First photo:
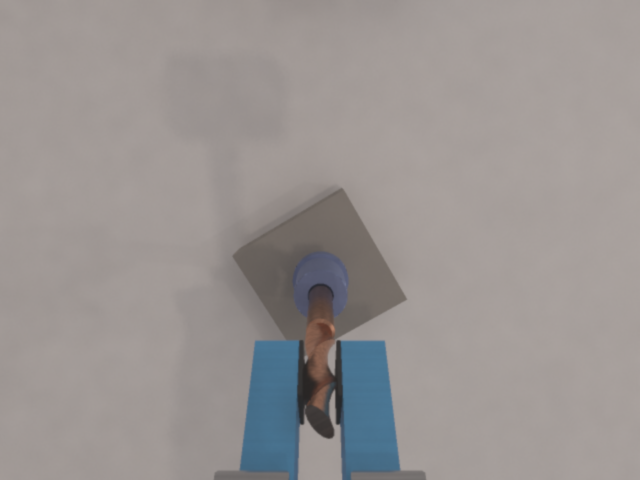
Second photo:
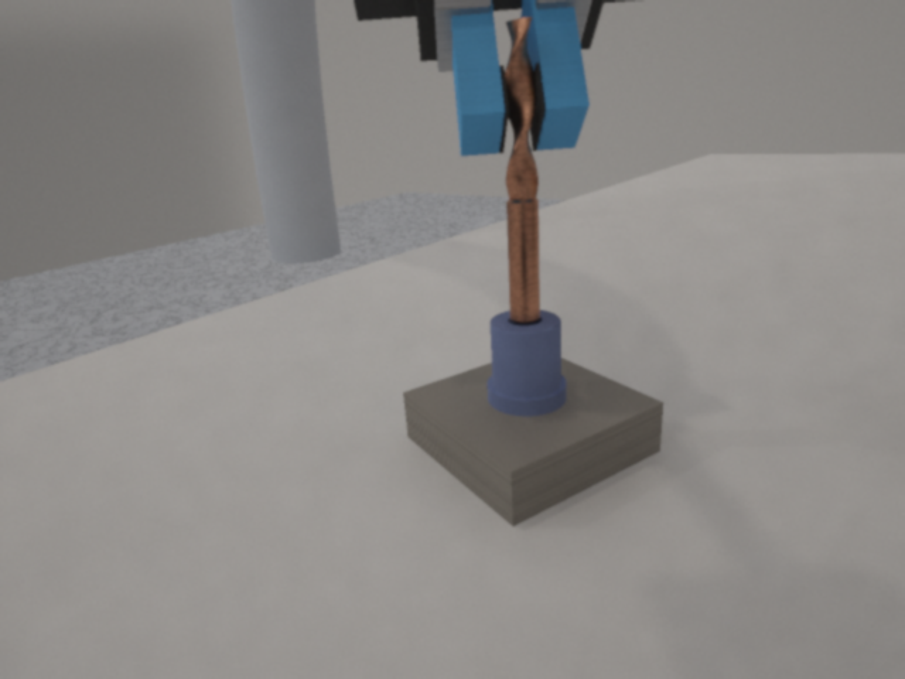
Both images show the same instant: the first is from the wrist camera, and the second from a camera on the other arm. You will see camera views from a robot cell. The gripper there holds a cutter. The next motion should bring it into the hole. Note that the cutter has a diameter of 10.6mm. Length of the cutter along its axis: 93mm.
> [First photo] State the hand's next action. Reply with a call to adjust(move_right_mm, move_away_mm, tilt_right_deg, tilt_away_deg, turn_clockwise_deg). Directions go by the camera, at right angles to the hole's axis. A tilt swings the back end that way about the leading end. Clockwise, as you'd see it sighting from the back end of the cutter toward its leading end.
adjust(0.0, 0.0, 0, 0, 0)
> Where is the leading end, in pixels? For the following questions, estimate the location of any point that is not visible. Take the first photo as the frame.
[320, 296]
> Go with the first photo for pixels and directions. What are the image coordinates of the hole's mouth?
[320, 295]
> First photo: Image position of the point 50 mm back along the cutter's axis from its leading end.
[320, 343]
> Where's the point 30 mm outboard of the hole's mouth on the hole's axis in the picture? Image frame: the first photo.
[320, 320]
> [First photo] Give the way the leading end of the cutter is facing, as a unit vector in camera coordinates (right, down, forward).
[0.00, -0.19, 0.98]
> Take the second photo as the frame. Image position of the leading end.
[525, 319]
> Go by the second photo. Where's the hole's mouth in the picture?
[525, 319]
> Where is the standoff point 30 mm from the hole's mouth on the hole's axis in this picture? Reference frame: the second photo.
[523, 235]
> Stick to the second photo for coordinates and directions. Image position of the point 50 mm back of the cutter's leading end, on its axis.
[521, 172]
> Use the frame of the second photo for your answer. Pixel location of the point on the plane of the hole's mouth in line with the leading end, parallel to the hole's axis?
[525, 319]
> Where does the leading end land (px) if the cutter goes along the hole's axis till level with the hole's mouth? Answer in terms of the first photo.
[320, 296]
